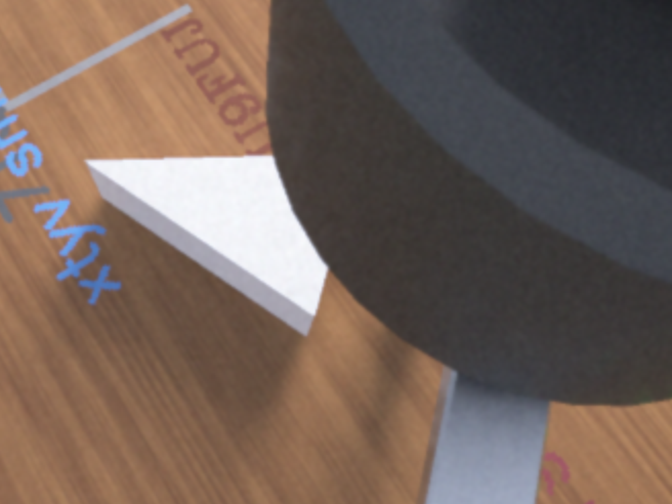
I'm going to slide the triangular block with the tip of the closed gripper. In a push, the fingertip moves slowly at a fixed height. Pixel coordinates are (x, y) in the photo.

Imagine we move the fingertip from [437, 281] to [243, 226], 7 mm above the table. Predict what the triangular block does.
It slides along with almost no turn.
